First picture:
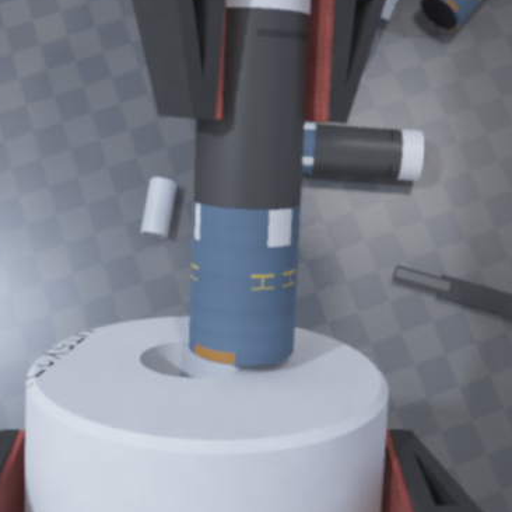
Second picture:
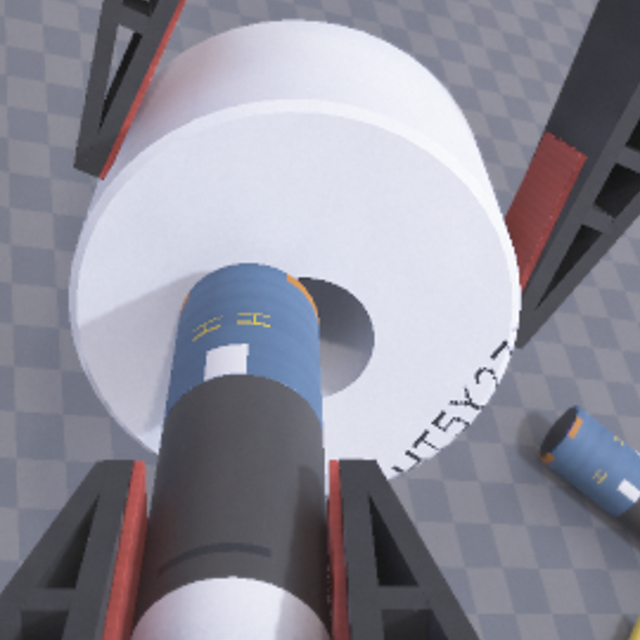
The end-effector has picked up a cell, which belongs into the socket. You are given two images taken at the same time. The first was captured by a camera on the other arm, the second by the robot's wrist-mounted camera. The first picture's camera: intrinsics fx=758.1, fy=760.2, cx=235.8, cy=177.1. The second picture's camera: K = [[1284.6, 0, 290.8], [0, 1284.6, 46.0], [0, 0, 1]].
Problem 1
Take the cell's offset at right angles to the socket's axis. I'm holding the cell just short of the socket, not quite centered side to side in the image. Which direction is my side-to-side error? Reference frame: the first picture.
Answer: Rightward.
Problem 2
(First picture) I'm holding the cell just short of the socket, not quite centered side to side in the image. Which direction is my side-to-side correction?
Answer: Leftward.
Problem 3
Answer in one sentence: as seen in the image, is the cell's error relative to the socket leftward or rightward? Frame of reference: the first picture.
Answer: Its error is rightward.
